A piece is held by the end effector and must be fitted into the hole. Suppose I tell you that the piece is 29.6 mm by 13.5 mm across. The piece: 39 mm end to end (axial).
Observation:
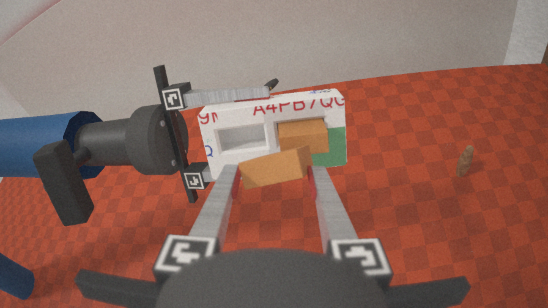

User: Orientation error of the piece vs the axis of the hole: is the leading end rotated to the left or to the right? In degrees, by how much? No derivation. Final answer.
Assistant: 16° right
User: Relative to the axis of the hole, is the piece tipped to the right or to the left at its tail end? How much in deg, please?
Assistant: 16° left
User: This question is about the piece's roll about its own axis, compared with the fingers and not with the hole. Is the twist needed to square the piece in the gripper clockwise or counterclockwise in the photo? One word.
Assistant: clockwise
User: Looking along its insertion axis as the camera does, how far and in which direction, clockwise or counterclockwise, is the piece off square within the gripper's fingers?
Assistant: It's 15° counterclockwise off square in the fingers.
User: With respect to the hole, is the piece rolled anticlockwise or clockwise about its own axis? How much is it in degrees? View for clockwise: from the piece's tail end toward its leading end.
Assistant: 9° anticlockwise
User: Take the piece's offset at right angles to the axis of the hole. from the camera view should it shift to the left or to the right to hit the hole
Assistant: to the left
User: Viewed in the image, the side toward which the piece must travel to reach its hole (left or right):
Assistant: Left
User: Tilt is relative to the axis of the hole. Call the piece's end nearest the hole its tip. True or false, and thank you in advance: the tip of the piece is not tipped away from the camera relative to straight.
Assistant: False
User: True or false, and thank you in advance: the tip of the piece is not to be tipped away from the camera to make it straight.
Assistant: True
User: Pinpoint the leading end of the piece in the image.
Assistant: (287,161)
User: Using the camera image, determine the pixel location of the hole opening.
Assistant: (241,139)
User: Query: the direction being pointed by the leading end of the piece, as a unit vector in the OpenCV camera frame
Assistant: [0.26, -0.08, 0.96]
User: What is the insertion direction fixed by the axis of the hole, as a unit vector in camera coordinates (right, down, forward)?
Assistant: [0.01, -0.42, 0.91]
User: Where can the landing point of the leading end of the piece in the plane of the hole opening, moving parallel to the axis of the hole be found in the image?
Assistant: (286,143)
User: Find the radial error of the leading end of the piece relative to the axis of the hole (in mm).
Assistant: 30.2
